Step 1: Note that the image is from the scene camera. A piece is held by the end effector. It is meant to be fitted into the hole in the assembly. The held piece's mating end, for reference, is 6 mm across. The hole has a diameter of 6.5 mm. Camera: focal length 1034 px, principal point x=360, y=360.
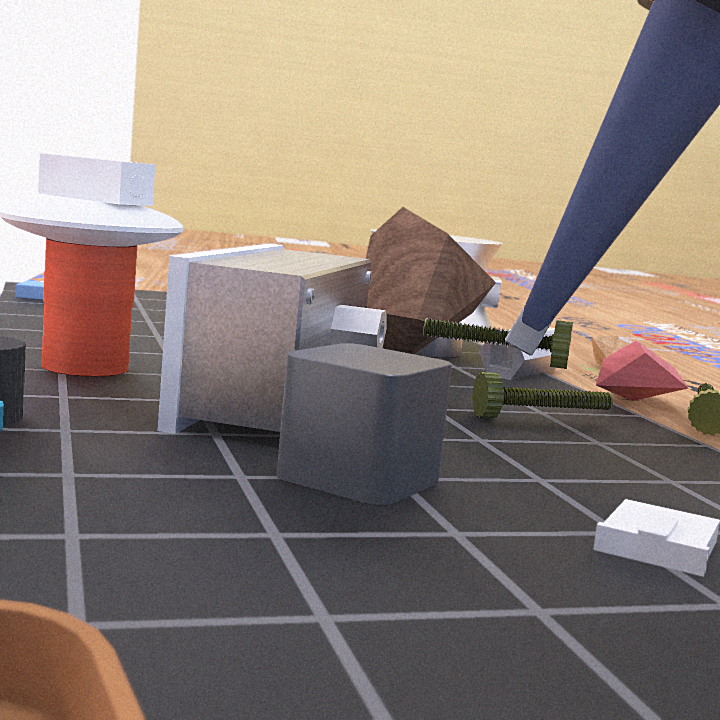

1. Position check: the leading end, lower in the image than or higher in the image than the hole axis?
higher
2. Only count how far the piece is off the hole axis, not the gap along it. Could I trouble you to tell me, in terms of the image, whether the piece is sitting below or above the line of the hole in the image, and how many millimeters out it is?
Above, 3 mm
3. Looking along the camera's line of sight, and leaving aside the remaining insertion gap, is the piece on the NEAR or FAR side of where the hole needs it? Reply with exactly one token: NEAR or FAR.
FAR
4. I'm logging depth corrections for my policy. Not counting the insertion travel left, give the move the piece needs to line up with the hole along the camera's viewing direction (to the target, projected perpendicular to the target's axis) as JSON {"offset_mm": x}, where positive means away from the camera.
{"offset_mm": -28}
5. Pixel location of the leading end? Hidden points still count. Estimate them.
x=424, y=326
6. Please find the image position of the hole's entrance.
x=381, y=331
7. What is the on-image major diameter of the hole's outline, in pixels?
22
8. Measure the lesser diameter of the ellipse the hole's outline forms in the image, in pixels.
4
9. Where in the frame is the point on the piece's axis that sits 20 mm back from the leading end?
x=488, y=335
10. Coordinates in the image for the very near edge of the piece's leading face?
x=423, y=326
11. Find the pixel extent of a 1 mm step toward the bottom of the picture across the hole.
3.5
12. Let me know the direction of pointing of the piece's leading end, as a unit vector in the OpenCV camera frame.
[-0.97, -0.13, 0.21]
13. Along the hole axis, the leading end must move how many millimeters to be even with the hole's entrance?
8 mm
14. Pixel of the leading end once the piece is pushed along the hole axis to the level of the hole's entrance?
x=399, y=323
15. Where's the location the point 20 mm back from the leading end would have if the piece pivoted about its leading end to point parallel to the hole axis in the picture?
x=488, y=335
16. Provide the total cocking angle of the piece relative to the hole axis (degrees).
0.5
